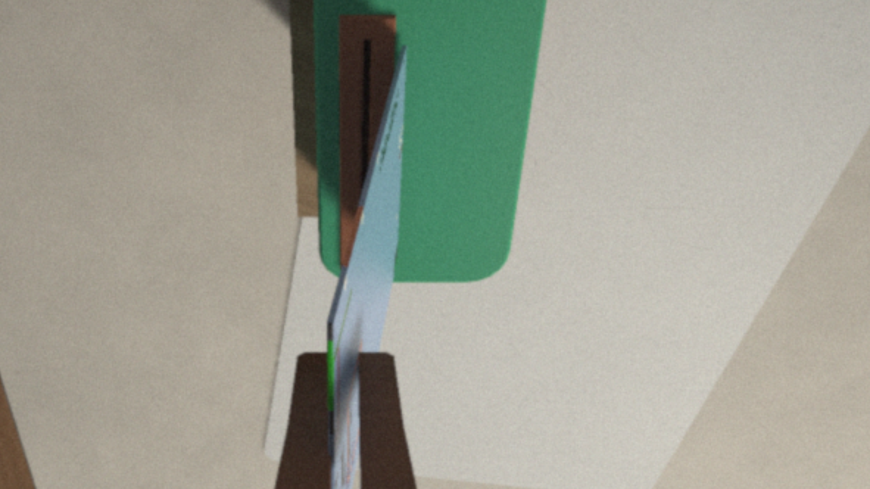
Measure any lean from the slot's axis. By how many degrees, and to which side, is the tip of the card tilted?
9° to the right
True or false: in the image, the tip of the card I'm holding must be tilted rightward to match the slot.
False
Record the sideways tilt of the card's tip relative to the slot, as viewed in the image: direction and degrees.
Right, 9°
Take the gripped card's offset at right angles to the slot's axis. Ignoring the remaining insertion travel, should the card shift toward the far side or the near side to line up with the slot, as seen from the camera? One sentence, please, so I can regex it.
It should shift toward the near side.
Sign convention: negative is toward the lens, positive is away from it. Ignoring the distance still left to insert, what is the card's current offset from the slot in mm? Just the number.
1.1
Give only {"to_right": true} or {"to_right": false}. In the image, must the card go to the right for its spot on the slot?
{"to_right": false}
